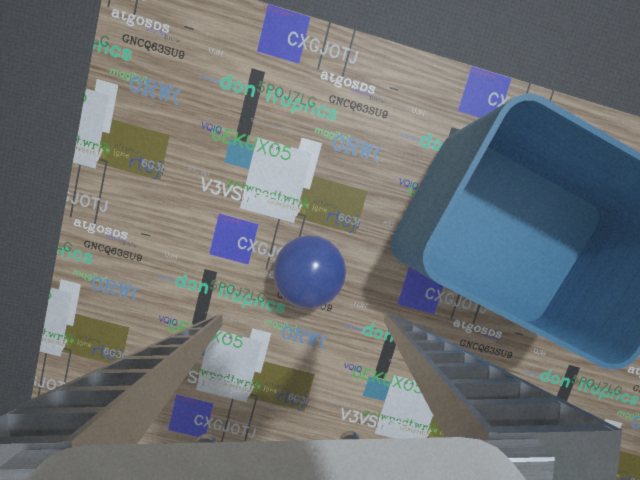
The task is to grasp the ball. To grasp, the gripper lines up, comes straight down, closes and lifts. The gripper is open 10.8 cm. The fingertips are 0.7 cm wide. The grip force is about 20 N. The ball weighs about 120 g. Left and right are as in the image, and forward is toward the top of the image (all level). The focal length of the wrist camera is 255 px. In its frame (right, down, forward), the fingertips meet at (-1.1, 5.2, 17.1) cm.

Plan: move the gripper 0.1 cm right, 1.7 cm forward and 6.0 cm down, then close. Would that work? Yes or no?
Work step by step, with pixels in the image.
Open fingertips: (247, 273) and (368, 271)
Their height above the table: 6.2 cm
Way in: clear.
The fingers overlap it by 1.0 cm from their tips.
They meet a corner or a slope.
That's too steep for friction to hold.
Answer: No
